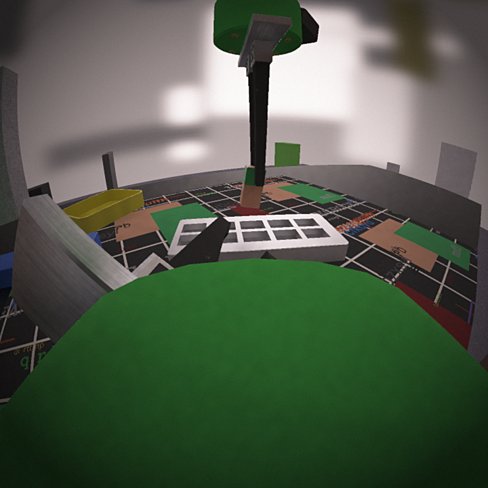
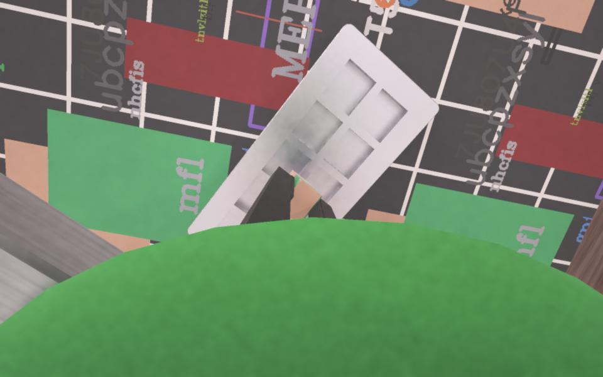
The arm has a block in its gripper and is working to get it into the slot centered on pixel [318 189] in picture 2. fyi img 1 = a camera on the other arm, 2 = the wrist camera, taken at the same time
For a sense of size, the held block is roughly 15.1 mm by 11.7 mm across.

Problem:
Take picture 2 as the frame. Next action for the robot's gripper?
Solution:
Swing the block's rear end 6° to the left and 6° further from the camera, pivoting on its leading end. Move the block 13 mm to the right and 8 mm further from the camera. Then guide it straight in.
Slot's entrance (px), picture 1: x=256, y=236
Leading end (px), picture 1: x=249, y=205
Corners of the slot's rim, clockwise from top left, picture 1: x=241, y=231, x=266, y=230, x=271, y=240, x=243, y=242
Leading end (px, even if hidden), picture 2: x=292, y=189
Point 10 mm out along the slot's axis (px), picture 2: x=319, y=195
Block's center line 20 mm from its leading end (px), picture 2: x=296, y=196
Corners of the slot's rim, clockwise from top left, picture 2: x=318, y=165, x=343, y=185, x=318, y=213, x=293, y=194
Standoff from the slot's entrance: 21 mm
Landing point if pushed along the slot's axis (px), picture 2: x=292, y=178
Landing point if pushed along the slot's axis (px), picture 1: x=249, y=228
